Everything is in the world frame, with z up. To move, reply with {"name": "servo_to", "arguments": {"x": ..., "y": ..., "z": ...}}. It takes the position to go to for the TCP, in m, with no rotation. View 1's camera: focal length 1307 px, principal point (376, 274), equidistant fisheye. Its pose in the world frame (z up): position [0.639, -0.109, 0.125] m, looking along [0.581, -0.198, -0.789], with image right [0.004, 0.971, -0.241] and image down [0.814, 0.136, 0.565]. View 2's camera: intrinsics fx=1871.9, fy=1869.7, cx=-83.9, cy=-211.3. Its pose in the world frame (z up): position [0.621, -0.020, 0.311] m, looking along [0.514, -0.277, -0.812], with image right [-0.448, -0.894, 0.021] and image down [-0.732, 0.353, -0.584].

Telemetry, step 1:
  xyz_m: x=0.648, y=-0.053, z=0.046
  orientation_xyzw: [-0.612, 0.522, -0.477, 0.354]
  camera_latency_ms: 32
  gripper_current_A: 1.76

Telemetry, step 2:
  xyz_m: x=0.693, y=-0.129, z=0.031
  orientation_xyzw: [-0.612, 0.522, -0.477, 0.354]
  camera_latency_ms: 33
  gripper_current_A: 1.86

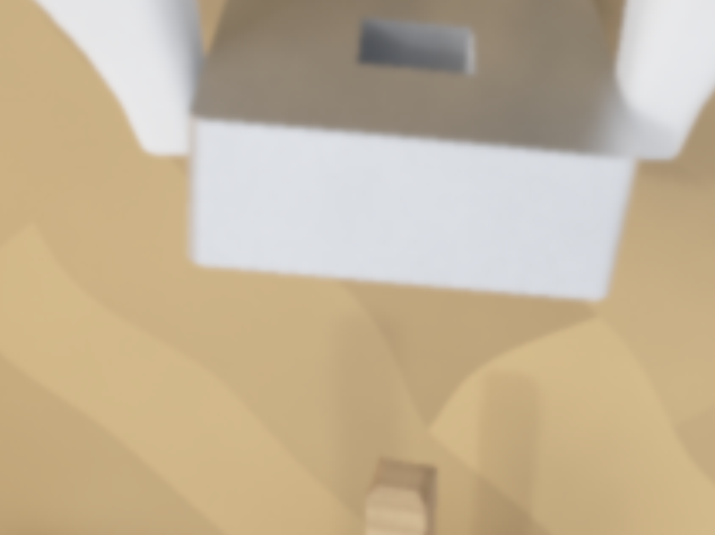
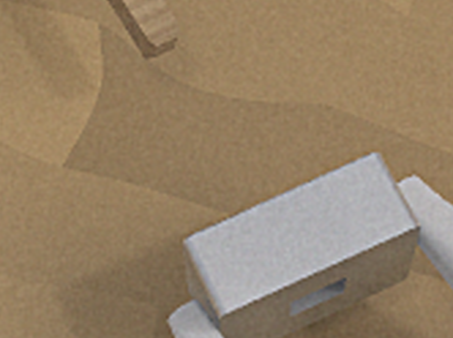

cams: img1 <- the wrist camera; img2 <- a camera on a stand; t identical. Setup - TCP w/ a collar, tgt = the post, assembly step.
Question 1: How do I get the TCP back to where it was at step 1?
{"name": "servo_to", "arguments": {"x": 0.648, "y": -0.053, "z": 0.046}}
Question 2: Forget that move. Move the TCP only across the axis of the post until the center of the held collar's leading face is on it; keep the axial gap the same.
{"name": "servo_to", "arguments": {"x": 0.693, "y": -0.128, "z": 0.033}}
